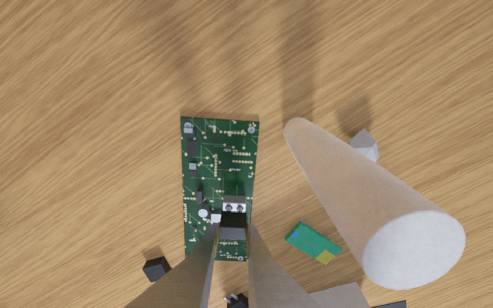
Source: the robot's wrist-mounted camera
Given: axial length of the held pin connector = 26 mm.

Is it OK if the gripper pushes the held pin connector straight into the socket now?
Yes. It's lined up and straight, so push it straight in.
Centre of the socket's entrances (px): [234, 208]
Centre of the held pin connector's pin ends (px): [234, 208]
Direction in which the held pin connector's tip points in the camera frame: [-0.02, -0.34, 0.94]
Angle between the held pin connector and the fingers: 0°
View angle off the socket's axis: 35°
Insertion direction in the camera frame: [-0.02, -0.35, 0.94]
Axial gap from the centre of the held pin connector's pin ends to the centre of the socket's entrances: 0 mm
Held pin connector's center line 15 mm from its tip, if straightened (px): [233, 222]
